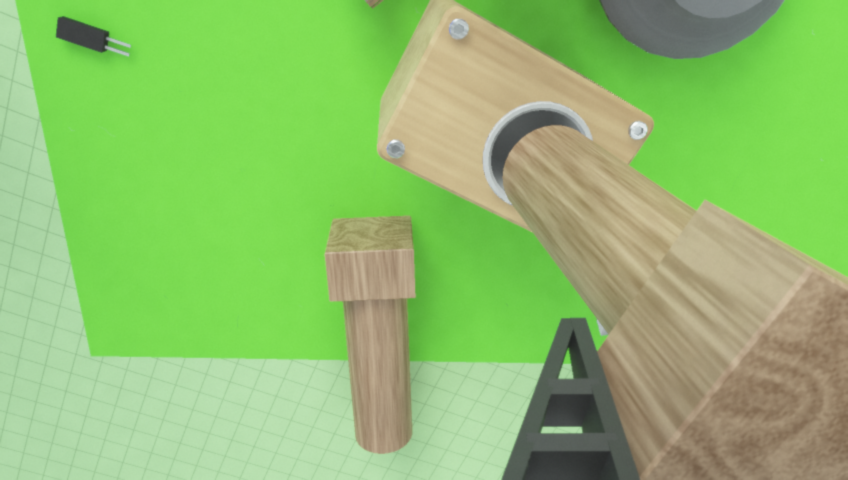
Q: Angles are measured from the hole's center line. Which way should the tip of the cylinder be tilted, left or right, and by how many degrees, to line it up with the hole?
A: Right, 4.5 degrees
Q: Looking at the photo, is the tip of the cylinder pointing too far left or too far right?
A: It's pointing too far left.
